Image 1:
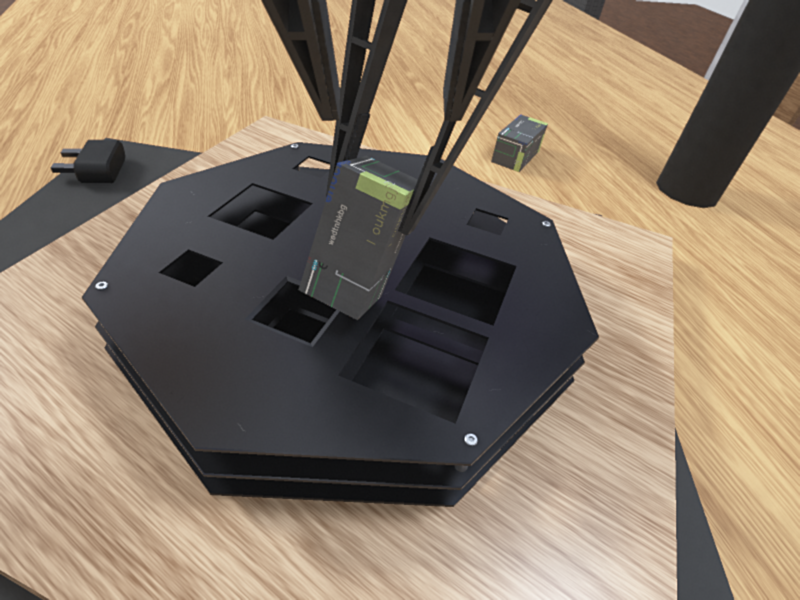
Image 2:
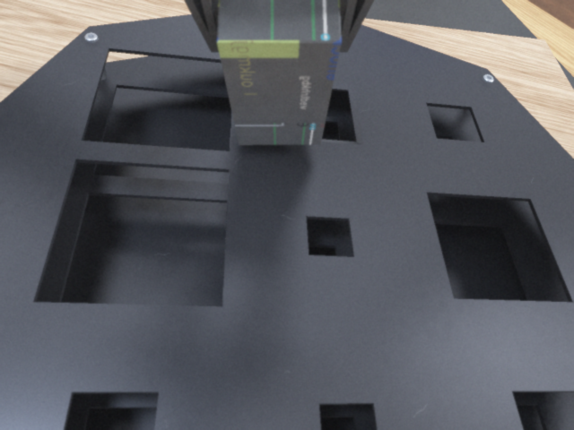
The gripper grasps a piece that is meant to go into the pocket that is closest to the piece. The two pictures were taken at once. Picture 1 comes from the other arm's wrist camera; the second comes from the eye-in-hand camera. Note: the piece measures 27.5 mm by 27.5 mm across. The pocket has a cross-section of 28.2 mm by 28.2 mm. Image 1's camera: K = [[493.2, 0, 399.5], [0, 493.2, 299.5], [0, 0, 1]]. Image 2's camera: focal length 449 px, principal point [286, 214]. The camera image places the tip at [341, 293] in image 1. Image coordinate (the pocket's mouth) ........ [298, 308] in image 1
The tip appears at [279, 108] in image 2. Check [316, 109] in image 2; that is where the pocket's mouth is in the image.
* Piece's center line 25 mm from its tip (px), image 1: [359, 242]
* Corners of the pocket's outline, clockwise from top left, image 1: [287, 279], [342, 300], [310, 342], [251, 318]
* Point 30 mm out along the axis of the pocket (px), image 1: [296, 254]
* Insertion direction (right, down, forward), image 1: [-0.11, 0.72, 0.68]
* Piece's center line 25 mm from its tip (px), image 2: [279, 66]
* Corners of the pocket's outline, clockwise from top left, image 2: [279, 81], [348, 88], [357, 140], [280, 134]
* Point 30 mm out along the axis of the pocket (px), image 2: [335, 40]
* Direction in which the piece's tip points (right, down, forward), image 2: [-0.01, 0.27, 0.96]
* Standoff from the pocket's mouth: 8.0 mm
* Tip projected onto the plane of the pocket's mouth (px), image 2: [276, 125]
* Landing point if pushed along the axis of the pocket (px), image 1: [341, 307]
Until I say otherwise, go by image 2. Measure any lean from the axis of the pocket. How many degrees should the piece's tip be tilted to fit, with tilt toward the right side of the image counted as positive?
-4°
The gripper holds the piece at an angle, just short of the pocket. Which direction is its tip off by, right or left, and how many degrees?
Right, 4 degrees
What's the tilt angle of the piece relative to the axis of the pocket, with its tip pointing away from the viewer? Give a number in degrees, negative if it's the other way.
20
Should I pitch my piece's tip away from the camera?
No.
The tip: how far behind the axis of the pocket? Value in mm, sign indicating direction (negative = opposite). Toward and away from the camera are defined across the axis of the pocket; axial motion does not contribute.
-12.7
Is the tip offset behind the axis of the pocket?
No
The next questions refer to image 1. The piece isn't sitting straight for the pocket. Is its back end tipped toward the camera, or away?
Away
